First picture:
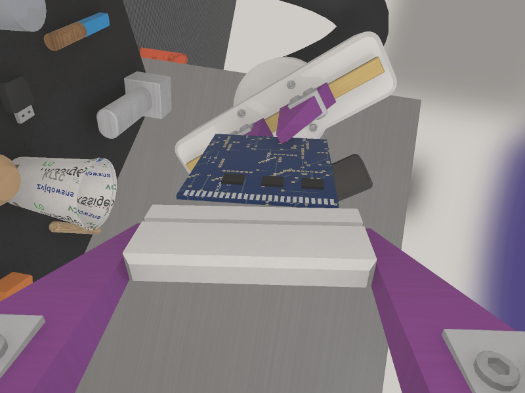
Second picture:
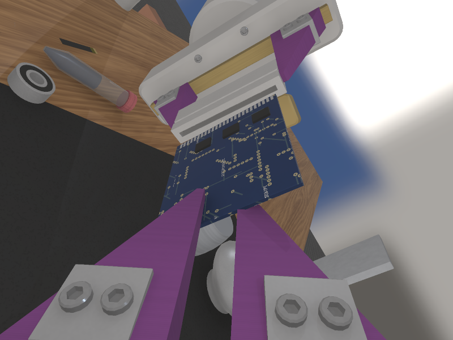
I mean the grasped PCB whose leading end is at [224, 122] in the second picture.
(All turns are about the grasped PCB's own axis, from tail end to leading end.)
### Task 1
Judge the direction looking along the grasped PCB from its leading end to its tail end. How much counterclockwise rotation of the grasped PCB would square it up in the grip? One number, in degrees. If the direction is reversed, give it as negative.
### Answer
31
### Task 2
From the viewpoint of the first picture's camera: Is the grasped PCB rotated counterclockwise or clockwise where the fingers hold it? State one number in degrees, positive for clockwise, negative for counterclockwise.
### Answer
31
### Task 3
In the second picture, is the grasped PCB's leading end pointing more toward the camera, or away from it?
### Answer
Away
